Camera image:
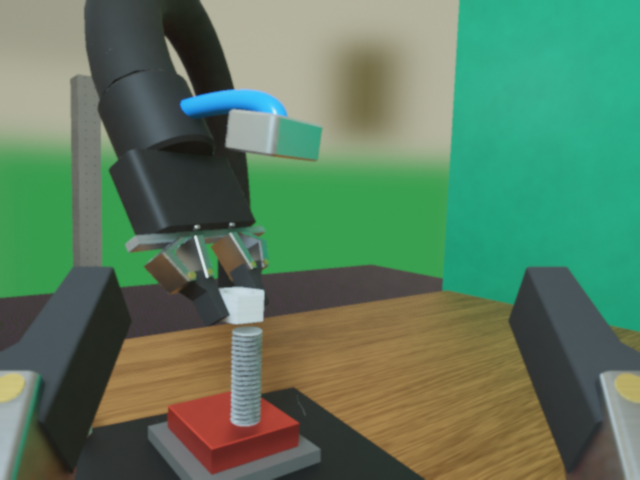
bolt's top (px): (247, 330)
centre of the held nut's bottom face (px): (237, 317)
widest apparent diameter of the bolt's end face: 28 px
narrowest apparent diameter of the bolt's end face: 8 px
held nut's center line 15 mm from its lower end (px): (238, 294)
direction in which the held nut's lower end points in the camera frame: [-0.05, 1.00, 0.07]
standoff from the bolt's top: 7.0 mm
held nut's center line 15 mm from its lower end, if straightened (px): (238, 295)
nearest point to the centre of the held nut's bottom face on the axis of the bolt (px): (247, 319)
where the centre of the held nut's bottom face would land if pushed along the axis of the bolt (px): (237, 328)

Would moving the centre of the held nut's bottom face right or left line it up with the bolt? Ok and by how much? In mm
right, 6.2 mm

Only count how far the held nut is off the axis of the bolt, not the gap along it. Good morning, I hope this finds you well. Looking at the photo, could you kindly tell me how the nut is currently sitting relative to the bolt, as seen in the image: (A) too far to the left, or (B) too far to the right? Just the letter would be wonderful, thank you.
A

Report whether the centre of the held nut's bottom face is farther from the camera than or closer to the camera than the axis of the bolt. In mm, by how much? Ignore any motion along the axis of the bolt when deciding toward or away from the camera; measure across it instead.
Hard to tell from this view: somewhere between 2.0 mm closer and 9.0 mm farther. A closer look or another angle would help.

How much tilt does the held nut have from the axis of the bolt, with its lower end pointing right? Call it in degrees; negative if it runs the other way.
-1

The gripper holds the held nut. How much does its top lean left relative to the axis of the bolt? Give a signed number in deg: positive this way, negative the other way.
-1

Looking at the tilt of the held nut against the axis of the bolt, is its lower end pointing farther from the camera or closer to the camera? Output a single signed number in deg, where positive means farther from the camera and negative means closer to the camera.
-2

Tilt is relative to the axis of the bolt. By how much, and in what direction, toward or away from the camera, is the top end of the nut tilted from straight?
2° away from the camera
